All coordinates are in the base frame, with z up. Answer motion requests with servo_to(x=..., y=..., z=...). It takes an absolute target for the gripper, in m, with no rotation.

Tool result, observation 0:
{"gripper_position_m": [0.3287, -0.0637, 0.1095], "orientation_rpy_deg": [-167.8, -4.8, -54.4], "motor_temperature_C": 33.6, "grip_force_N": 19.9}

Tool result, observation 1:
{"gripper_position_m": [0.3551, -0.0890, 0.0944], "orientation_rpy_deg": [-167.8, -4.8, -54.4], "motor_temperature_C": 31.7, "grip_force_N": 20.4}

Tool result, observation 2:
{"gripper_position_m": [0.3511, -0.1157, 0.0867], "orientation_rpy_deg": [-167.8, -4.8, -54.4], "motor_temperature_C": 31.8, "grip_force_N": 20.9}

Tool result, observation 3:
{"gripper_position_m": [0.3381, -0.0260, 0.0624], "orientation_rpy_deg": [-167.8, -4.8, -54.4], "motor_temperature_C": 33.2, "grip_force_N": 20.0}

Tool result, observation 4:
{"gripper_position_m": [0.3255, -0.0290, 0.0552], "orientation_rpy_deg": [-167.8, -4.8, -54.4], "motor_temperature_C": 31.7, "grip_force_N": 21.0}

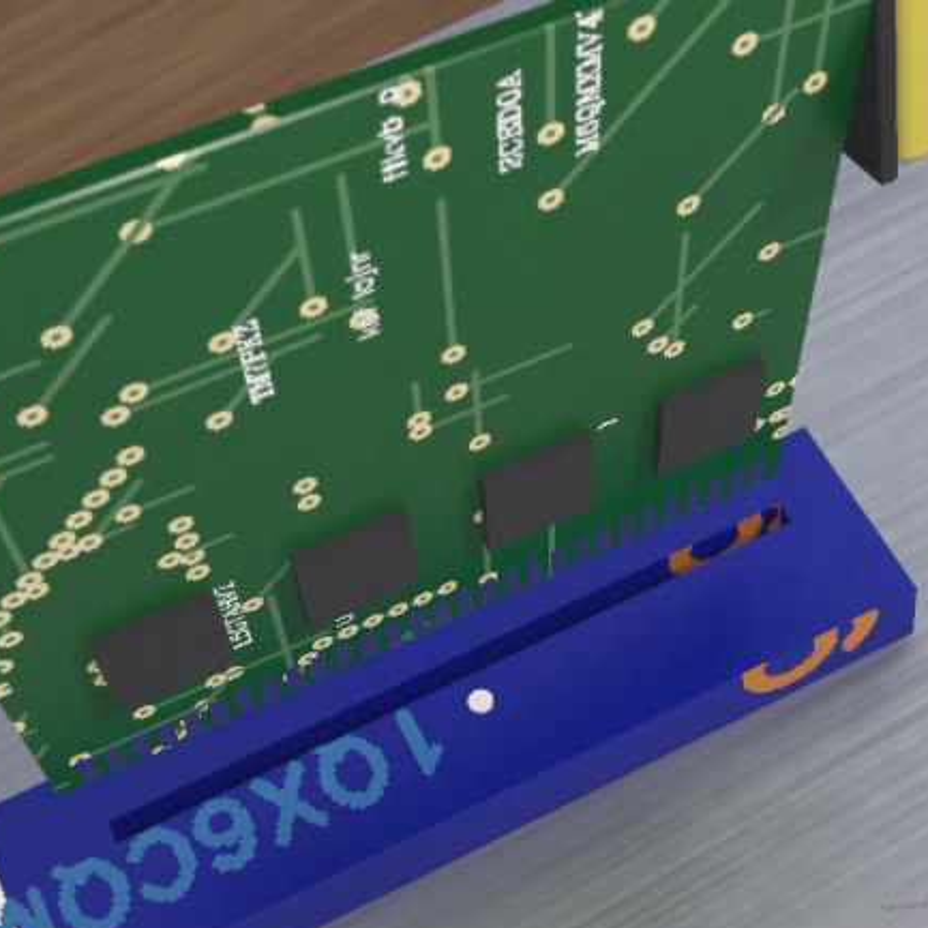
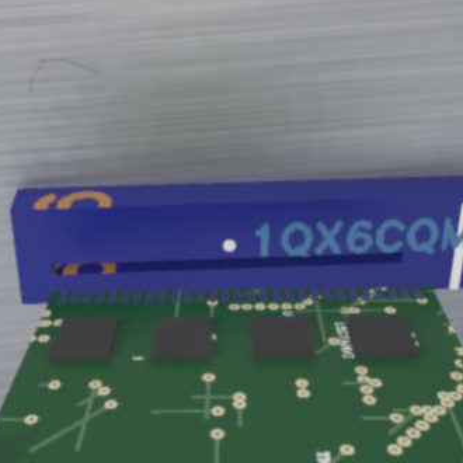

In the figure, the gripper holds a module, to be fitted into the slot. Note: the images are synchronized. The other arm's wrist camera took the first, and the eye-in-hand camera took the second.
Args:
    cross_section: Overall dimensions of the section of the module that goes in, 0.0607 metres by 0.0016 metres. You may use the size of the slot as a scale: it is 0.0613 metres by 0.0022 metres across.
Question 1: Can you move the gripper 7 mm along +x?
servo_to(x=0.3325, y=-0.0290, z=0.0552)
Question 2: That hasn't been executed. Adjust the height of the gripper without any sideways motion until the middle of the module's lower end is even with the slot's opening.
servo_to(x=0.3255, y=-0.0290, z=0.0449)
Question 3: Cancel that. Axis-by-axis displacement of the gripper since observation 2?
[-0.0256, 0.0867, -0.0315]
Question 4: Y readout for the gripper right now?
-0.0290
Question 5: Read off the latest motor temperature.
31.7 C
